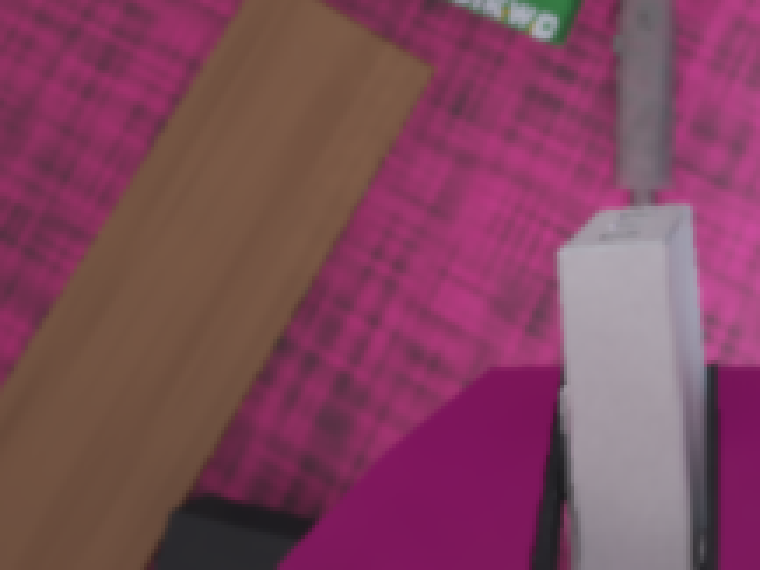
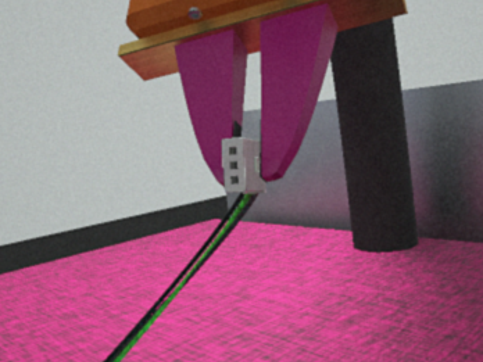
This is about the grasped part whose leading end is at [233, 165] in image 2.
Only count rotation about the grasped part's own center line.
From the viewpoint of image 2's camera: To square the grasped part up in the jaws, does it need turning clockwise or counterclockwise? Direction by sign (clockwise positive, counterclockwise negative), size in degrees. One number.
-5
